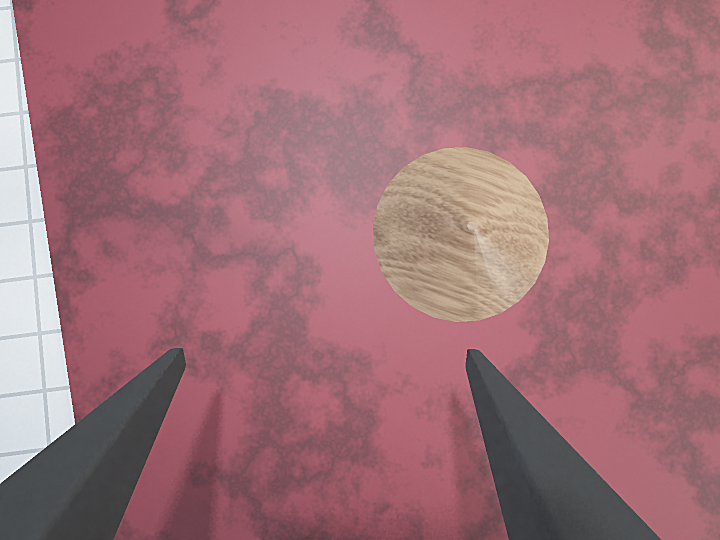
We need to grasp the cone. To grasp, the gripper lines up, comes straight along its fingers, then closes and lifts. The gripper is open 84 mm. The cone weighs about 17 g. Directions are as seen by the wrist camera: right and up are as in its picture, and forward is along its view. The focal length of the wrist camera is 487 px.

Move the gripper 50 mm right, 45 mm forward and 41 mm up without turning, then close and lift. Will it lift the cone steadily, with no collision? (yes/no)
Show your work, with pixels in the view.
Open fingertips: [355, 230] and [569, 231]
Their height above the table: 9 mm
Way in: clear.
The fingers overlap it by 10 mm from their tips.
They meet a corner or a slope.
That's too steep for friction to hold.
Answer: no

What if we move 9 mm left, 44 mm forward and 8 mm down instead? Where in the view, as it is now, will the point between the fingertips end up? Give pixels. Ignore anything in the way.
[311, 358]

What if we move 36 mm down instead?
[325, 477]

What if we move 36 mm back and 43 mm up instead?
[314, 196]

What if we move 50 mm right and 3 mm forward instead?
[490, 355]

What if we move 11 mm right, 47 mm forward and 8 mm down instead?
[361, 356]
